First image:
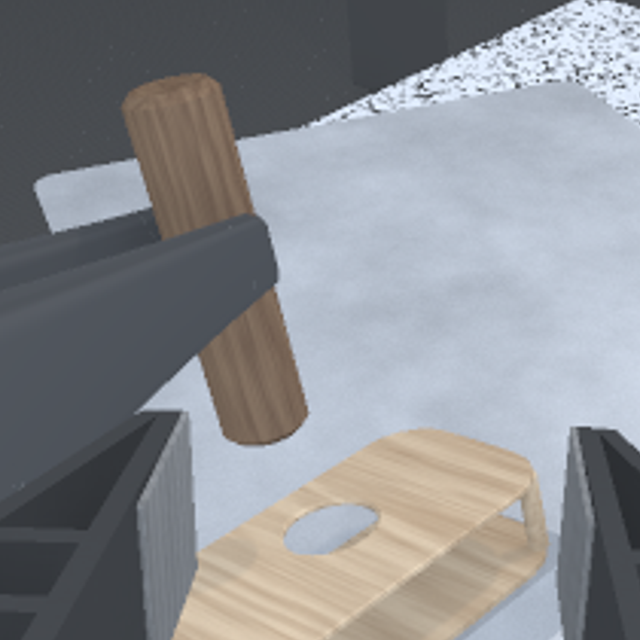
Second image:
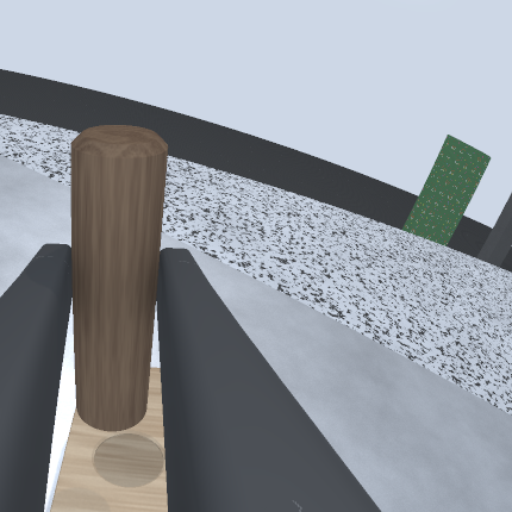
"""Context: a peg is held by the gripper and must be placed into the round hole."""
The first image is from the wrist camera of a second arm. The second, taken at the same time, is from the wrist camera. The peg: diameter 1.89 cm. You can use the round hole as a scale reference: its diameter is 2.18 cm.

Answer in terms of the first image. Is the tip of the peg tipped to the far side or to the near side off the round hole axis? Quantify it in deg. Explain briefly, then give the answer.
If it were straight, the peg would be seen about 64° from end-on
It's seen about 64° from end-on
Its back end leans 64 - 64 = 0°
So: 0°

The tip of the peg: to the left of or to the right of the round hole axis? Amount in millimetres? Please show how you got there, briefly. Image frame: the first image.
Tip at (268, 429), round hole at (329, 525)
Gap along the axis ≈ 26.3 mm
Pushed straight in, it lands at (297, 530)
Its miss has a component of 32.4 px left
Scale that way ≈ 4.49 px/mm
Offset = 32.4 / 4.49 = 7.2 mm
So: left, 7.2 mm

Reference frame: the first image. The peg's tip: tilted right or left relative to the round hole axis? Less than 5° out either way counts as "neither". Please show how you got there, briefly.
Tip at (268, 429)
50 mm back along its center line: (203, 207)
If it were straight, that would be at (203, 207)
The difference has a component of 0.0 px left
At about 5.18 px/mm, that's 0.0 / 5.18 = 0.0 mm
Its back end leans asin(0.0 / 50) = 0° that way
So: neither

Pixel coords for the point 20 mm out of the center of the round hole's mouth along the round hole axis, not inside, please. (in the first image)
(308, 448)

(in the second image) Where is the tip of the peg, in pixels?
(111, 410)

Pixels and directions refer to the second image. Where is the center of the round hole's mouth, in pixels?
(129, 457)

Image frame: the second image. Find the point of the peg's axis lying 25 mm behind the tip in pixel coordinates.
(113, 337)

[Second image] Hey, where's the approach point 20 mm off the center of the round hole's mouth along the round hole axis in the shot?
(131, 414)

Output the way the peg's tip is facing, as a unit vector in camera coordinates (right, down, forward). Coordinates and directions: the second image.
[-0.05, 0.86, 0.51]

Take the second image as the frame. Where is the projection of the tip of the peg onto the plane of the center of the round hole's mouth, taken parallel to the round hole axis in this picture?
(110, 468)
